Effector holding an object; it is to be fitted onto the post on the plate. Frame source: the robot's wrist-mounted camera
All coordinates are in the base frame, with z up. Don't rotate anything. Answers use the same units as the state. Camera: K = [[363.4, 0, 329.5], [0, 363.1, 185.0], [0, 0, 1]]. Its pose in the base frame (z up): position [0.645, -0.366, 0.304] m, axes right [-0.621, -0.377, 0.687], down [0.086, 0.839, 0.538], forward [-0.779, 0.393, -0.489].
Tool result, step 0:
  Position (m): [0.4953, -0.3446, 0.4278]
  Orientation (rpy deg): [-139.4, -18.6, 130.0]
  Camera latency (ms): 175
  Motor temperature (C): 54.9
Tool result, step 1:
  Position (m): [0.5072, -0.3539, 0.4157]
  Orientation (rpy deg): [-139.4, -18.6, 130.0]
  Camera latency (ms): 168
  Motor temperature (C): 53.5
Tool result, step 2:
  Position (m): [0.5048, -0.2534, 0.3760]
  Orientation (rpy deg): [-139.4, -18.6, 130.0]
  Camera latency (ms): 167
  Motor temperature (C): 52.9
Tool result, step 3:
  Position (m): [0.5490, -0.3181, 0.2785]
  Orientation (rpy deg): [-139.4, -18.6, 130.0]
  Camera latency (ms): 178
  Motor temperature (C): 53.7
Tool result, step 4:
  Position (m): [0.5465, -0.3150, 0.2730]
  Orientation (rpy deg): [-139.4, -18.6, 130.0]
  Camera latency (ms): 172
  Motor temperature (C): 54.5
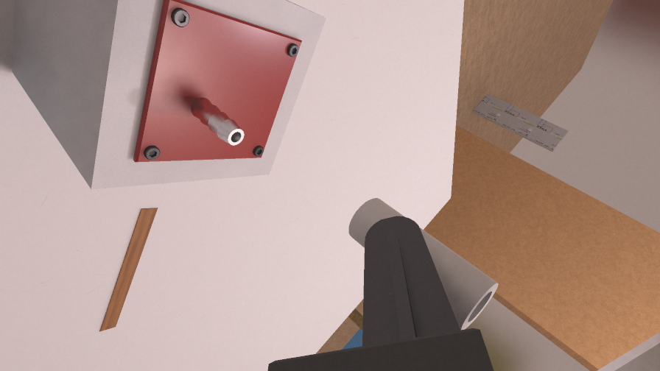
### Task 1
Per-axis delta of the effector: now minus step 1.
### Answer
[0.0393, 0.0389, -0.1427]

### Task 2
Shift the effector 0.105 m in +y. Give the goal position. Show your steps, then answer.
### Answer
Now at [0.5465, -0.3150, 0.2730]
Move by [0.0000, 0.1050, 0.0000]
x: 0.5465 + 0.0000 = 0.5465
y: -0.3150 + 0.1050 = -0.2100
z: 0.2730 + 0.0000 = 0.2730
=> [0.5465, -0.2100, 0.2730]
